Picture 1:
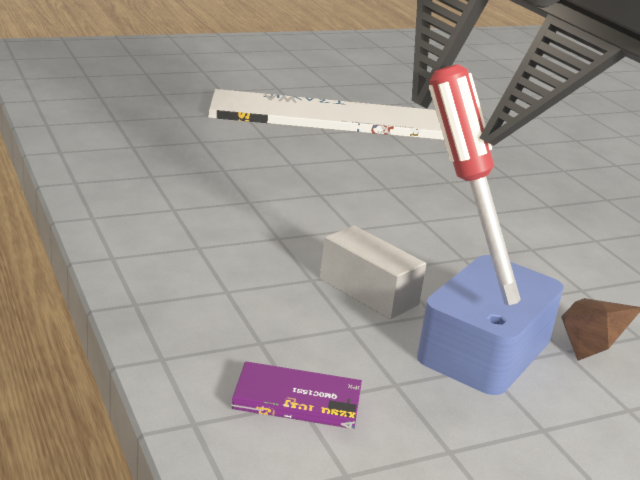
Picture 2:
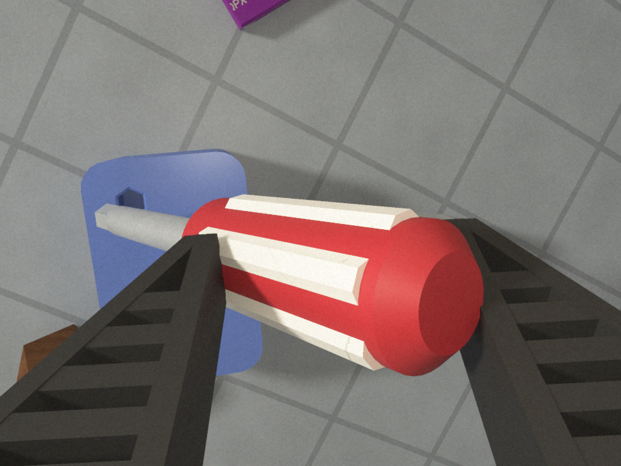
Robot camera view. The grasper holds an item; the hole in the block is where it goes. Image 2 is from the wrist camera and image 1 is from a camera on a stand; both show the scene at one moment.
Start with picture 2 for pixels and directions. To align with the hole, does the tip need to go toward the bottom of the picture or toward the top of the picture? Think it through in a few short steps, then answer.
Tip at (107, 217), hole at (131, 203)
Gap along the axis ≈ 10.0 mm
Pushed straight in, it lands at (114, 211)
Its miss has a component of 8.4 px toward the bottom of the picture
Scale that way ≈ 3.57 px/mm
Offset = 8.4 / 3.57 = 2.4 mm
=> up
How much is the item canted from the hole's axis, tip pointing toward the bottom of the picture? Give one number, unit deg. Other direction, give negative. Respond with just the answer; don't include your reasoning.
3
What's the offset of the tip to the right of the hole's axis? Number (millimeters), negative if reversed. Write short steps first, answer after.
Tip at (107, 217), hole at (131, 203)
Gap along the axis ≈ 10.0 mm
Pushed straight in, it lands at (114, 211)
Its miss has a component of 17.1 px to the left
Scale that way ≈ 3.77 px/mm
Offset = 17.1 / 3.77 = 4.5 mm
=> -4.5
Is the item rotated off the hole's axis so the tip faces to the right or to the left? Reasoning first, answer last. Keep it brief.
Tip at (107, 217)
50 mm back along its center line: (194, 239)
If it were straight, that would be at (50, 264)
The difference has a component of 139.2 px to the right
At about 5.96 px/mm, that's 139.2 / 5.96 = 23.4 mm
Its rear end leans asin(23.4 / 50) = 28° that way, so its tip points to the left
=> left
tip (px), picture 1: (512, 302)
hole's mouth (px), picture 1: (496, 319)
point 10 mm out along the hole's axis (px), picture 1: (501, 300)
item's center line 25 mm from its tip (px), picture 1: (497, 250)
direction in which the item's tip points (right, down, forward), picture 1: [0.30, 0.93, 0.20]
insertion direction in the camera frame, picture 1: [-0.10, 0.88, 0.46]
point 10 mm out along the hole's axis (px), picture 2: (125, 208)
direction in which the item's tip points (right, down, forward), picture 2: [-0.62, -0.10, 0.78]
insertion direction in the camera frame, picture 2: [-0.18, -0.17, 0.97]
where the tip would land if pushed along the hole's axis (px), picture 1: (508, 321)
